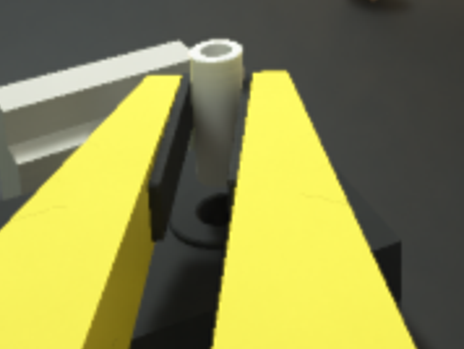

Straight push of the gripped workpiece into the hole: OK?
Yes. It's lined up and straight, so push it straight in.

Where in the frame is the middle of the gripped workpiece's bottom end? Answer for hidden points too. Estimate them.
(221, 172)

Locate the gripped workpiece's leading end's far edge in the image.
(221, 158)

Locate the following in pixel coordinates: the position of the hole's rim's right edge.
(248, 205)

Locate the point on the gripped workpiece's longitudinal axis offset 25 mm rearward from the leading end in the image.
(216, 52)

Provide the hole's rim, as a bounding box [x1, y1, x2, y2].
[197, 193, 248, 224]

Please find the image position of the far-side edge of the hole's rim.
(222, 194)

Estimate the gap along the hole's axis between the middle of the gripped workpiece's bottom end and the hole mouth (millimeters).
8.1 mm

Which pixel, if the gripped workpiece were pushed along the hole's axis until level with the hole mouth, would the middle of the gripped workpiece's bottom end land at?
(223, 208)

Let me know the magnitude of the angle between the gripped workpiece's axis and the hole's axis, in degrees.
0°
